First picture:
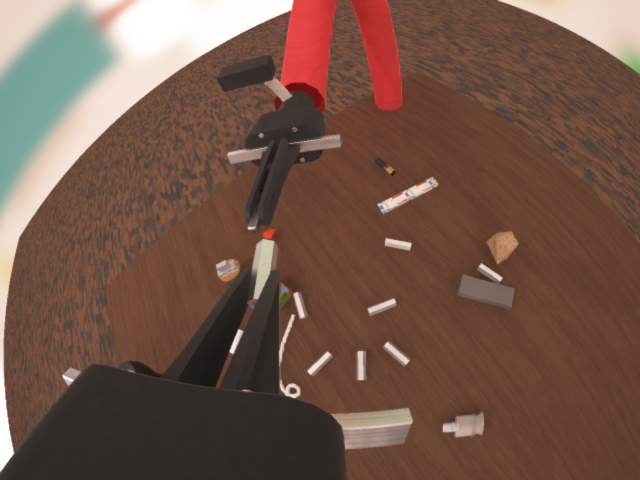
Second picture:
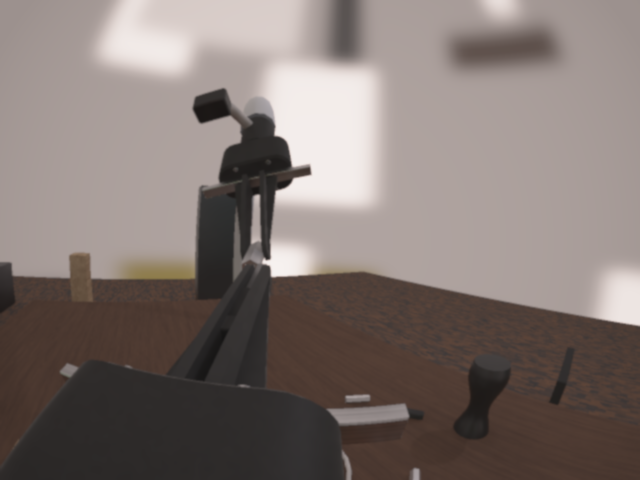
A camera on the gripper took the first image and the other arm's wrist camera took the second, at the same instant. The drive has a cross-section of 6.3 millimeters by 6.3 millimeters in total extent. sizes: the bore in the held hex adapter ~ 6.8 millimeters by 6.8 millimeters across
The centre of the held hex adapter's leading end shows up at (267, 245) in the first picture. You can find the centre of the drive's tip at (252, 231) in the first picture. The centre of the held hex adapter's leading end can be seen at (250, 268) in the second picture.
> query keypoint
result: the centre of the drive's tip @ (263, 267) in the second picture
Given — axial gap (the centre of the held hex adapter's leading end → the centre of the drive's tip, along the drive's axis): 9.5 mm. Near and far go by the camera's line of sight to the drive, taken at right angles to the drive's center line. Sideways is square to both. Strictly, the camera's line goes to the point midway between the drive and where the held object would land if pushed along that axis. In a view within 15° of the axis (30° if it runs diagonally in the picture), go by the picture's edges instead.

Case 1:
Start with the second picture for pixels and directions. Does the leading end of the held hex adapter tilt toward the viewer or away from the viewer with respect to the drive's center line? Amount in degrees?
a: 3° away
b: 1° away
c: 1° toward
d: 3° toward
d
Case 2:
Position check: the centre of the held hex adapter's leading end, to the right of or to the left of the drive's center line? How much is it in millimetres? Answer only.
7.2 mm left
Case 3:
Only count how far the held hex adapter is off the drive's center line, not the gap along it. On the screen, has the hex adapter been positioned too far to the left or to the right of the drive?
It has been positioned too far to the left.
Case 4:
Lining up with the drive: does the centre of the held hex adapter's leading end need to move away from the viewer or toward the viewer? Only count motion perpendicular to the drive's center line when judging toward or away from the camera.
Toward
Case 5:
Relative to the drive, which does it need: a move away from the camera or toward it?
toward
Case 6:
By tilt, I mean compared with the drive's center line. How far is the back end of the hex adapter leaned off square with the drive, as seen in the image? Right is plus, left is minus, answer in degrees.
-3°
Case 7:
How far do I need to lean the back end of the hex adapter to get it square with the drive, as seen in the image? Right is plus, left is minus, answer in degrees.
3°
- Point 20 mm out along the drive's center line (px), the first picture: (245, 254)
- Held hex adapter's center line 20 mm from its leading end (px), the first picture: (263, 270)
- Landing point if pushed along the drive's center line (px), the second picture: (247, 274)
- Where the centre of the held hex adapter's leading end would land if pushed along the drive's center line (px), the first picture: (270, 235)
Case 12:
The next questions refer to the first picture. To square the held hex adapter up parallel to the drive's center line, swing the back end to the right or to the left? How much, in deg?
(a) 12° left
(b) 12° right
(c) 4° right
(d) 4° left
d
